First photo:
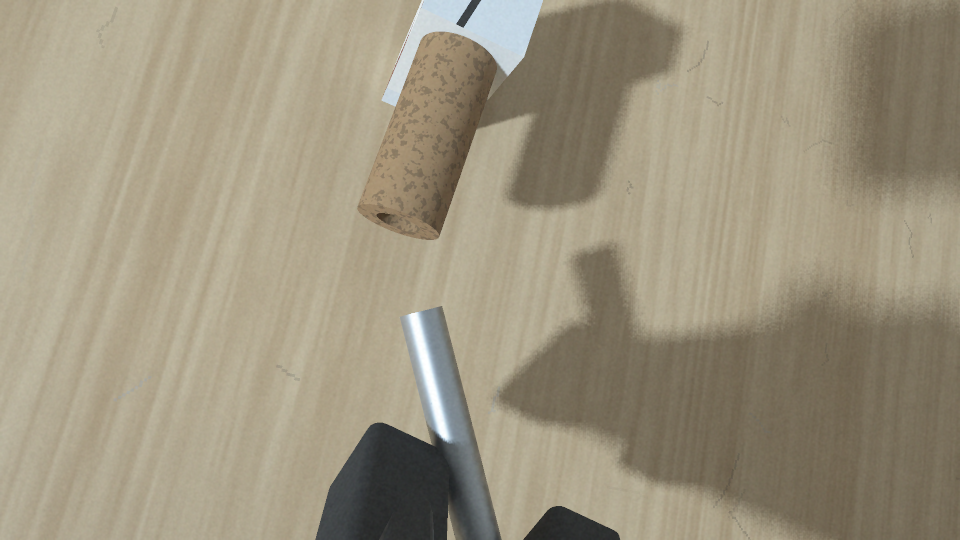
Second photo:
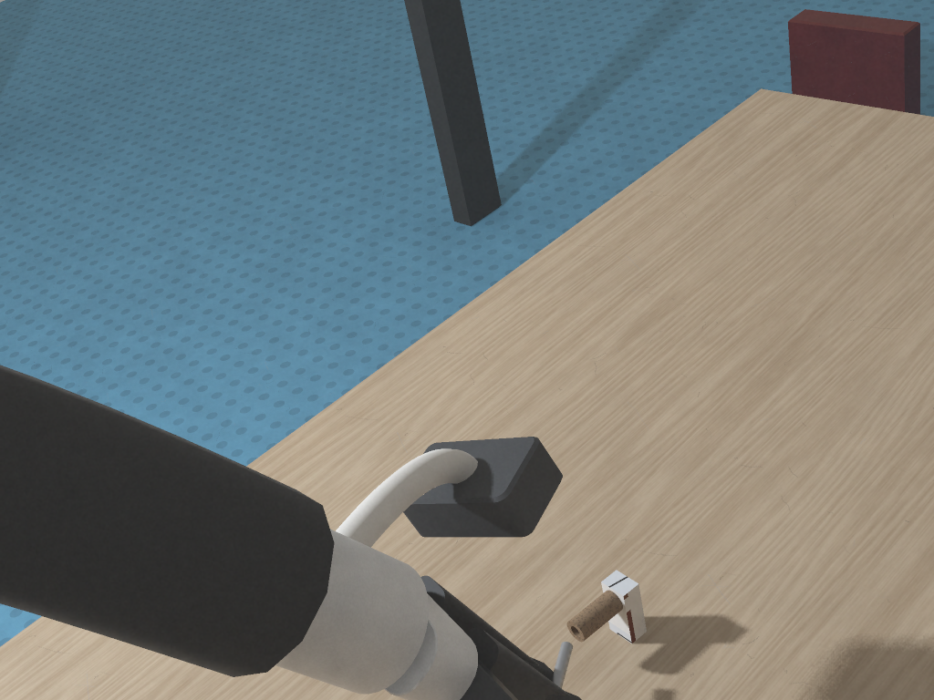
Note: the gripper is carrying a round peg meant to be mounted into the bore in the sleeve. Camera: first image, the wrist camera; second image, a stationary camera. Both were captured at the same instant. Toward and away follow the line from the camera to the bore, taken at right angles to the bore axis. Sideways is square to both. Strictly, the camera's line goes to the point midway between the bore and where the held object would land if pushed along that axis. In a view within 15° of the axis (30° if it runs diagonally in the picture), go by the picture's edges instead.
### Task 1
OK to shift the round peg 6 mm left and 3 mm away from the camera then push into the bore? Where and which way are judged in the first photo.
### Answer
Not yet. Swing the round peg's rear end 33.4 degrees left and 6.1 degrees towards the camera, pivoting on its tip. Then make that move, and push it straight in.
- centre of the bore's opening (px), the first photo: [398, 222]
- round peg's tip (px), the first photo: [420, 311]
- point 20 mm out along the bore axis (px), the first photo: [344, 371]
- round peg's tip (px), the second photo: [567, 645]
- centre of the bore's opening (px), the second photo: [575, 631]
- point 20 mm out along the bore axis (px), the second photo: [543, 657]
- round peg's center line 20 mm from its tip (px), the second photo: [557, 680]
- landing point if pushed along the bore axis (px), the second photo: [583, 632]
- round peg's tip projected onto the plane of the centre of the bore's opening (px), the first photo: [447, 234]
